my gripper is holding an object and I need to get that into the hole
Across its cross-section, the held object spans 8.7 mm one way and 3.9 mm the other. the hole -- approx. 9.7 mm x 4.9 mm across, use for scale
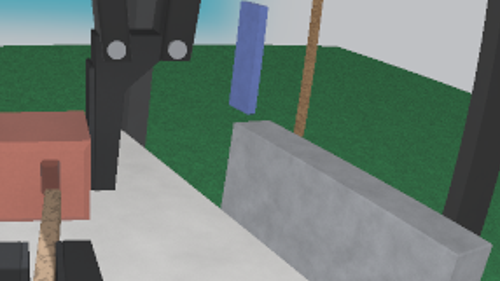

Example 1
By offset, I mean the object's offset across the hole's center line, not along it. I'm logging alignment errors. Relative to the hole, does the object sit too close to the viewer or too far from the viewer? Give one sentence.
It sits too far from the viewer.
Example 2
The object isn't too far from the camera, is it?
Yes, it is.
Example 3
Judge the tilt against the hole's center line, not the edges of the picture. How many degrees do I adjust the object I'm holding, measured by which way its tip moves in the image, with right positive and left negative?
-4°
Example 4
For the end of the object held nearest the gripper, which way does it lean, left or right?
left
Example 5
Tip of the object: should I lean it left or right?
Left.
